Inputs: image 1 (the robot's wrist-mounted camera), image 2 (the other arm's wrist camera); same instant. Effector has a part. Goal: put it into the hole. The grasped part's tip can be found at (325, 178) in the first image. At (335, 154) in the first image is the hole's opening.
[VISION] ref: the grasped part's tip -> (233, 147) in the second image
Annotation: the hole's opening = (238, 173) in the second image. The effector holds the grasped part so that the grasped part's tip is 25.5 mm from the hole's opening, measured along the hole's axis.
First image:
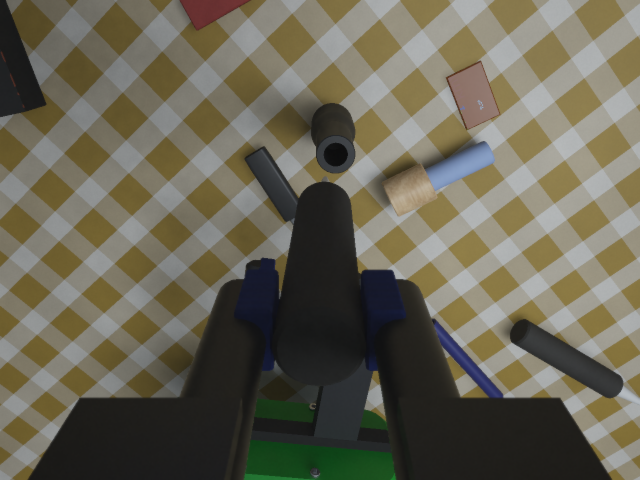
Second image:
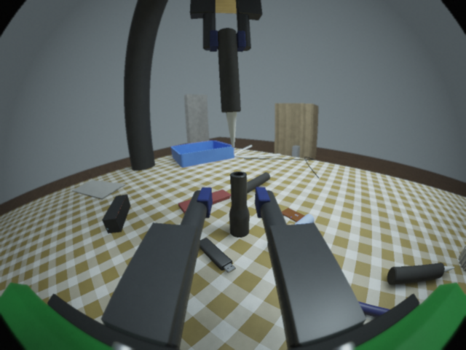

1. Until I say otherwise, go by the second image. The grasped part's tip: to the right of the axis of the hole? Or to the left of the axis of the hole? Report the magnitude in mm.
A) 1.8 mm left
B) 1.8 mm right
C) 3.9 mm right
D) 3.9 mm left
D

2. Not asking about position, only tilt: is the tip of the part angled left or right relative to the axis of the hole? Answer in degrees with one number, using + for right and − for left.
1

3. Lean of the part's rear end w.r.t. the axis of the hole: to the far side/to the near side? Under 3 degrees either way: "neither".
neither

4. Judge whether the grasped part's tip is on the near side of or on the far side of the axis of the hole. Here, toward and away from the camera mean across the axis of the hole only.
near side

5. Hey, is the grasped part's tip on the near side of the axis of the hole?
yes
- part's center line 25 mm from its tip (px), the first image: (324, 201)
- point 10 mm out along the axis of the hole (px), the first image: (336, 160)
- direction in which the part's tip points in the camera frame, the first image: [0.02, -0.37, 0.93]
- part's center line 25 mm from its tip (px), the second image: (231, 118)
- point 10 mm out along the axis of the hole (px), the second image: (238, 163)
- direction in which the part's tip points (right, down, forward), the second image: [0.05, 0.94, 0.35]
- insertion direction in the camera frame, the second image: [0.03, 0.94, 0.34]
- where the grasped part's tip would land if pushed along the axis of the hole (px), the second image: (234, 175)
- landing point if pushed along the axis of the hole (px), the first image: (324, 160)
